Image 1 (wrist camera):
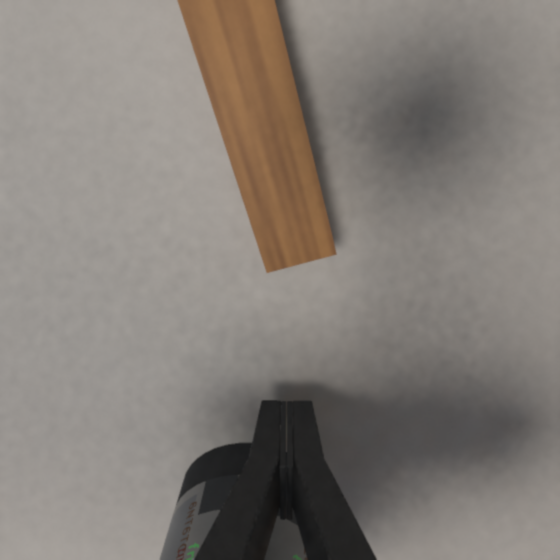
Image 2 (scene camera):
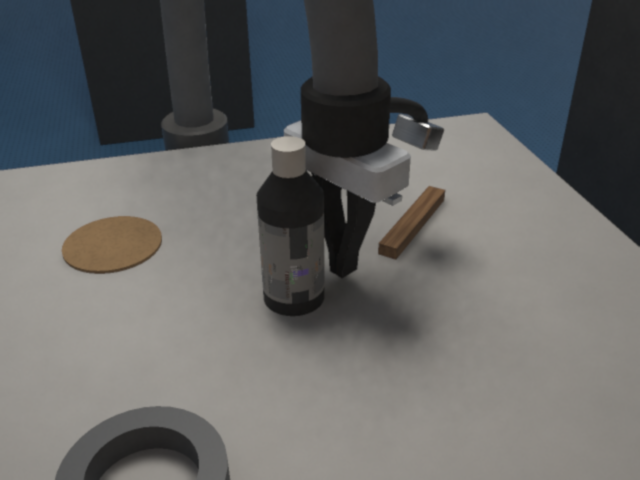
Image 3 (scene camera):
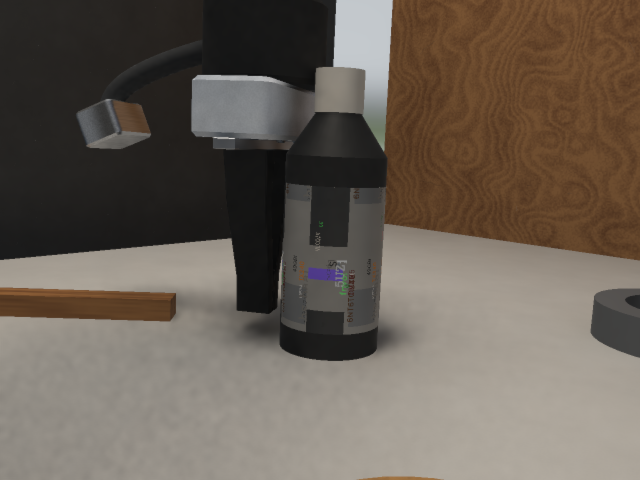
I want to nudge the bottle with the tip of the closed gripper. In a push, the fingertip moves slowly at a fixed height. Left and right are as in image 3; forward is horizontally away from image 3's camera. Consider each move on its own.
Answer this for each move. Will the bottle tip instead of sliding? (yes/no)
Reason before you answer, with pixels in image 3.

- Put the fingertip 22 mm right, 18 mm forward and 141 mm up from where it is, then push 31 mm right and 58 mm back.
Center of mass: (333, 234)
Path: (300, 86) to (353, 79)
The push is 154 mm up, and the edge of the base is 29 mm past the center of mass.
Tipping takes table friction over about 0.2, and most tables have more.
Answer: yes

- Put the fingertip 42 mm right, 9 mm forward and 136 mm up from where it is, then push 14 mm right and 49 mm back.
Center of mass: (333, 234)
Path: (332, 95) to (359, 89)
The push is 148 mm up, and the edge of the base is 29 mm past the center of mass.
Tipping takes table friction over about 0.2, and most tables have more.
Answer: yes
